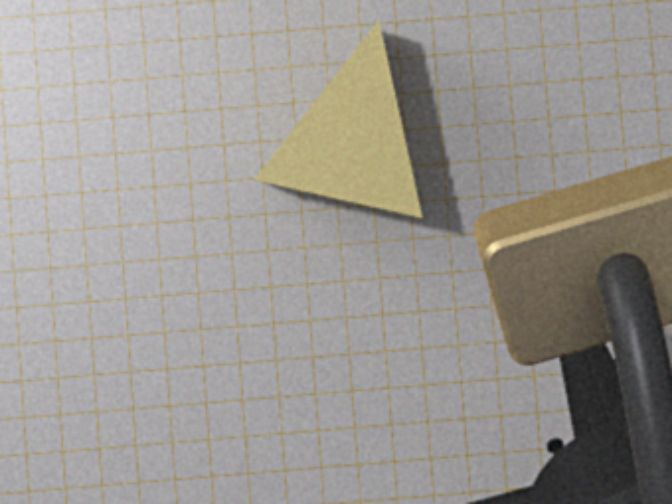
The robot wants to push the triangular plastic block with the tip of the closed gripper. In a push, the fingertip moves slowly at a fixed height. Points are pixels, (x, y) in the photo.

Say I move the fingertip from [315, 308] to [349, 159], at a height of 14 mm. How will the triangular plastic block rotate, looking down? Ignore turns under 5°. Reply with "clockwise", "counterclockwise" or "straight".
straight

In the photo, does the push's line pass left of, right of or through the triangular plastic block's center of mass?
Through it

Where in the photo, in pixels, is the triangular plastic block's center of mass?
[353, 141]

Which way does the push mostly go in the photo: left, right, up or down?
up
